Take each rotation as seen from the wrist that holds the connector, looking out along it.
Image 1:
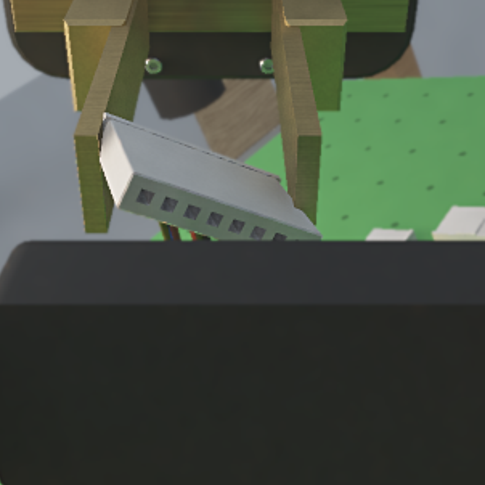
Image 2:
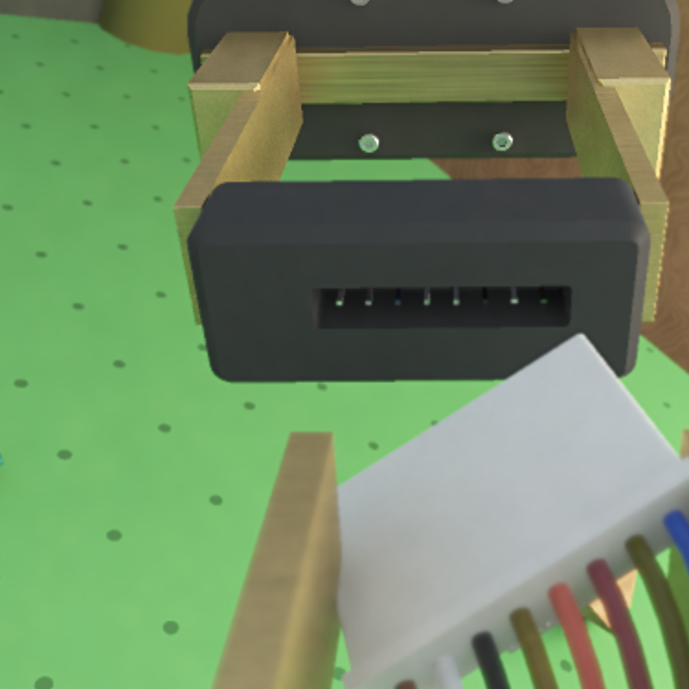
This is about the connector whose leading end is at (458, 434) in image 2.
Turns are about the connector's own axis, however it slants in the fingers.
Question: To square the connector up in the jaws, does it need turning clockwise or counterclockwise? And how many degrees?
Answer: clockwise, 27 degrees
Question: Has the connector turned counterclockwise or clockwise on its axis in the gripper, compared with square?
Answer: counterclockwise
